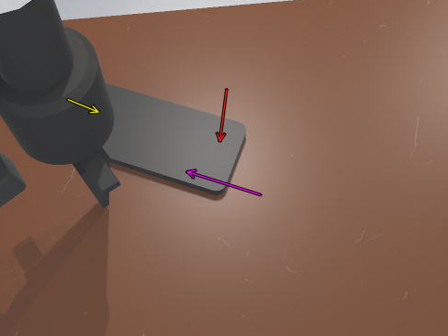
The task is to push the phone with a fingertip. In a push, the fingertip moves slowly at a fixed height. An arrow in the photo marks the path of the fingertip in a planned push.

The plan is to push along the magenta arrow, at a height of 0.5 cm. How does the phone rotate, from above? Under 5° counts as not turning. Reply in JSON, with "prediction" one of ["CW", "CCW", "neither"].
{"prediction": "CW"}

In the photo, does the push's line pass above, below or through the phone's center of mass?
Below it

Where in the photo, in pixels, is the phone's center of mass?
[156, 136]

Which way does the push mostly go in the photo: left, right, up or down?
left
